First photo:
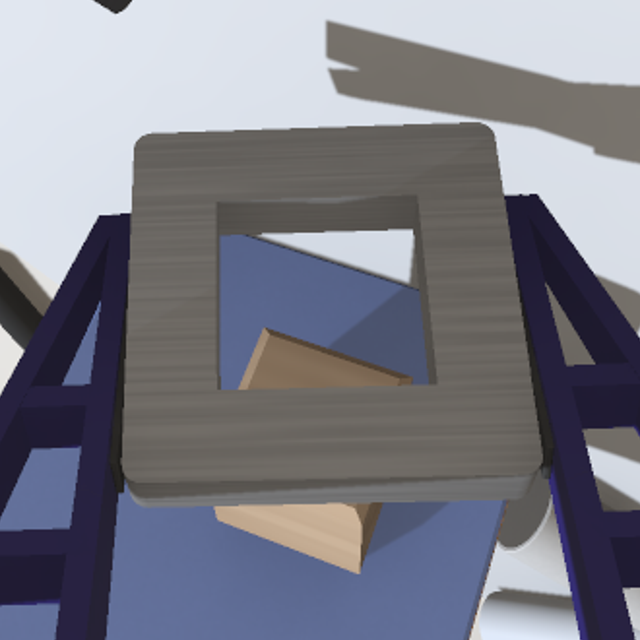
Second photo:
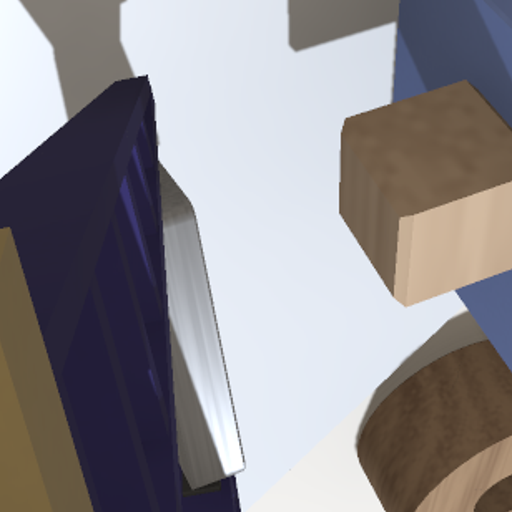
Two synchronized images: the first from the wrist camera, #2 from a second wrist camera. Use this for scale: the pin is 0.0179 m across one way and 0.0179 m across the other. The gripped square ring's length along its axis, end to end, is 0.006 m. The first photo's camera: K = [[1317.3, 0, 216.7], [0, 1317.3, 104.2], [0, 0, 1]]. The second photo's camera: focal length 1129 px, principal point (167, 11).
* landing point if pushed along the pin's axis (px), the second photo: (368, 209)
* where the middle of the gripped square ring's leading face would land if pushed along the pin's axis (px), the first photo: (322, 425)
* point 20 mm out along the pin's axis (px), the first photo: (307, 339)
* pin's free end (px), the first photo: (310, 417)

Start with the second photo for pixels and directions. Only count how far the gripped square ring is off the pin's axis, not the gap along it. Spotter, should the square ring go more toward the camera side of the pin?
No

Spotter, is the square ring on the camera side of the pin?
Yes
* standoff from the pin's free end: 26.1 mm
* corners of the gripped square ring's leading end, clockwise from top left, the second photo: (115, 102), (194, 204), (248, 476), (163, 325)
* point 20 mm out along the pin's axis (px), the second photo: (222, 264)
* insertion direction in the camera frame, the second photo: [0.94, -0.27, 0.22]
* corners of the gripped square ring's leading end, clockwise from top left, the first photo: (141, 169), (485, 157), (534, 500), (129, 509)
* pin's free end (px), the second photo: (366, 214)
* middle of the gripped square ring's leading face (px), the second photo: (176, 274)

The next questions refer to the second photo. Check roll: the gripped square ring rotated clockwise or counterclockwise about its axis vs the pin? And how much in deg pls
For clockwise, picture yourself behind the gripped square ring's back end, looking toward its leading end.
counterclockwise, 22°

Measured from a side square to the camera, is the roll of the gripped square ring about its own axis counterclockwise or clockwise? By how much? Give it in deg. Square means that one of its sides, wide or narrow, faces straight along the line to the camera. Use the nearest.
clockwise, 30°
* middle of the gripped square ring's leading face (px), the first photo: (320, 320)
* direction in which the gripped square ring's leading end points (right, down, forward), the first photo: [0.06, 0.57, 0.82]
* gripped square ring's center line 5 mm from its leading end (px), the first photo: (321, 295)
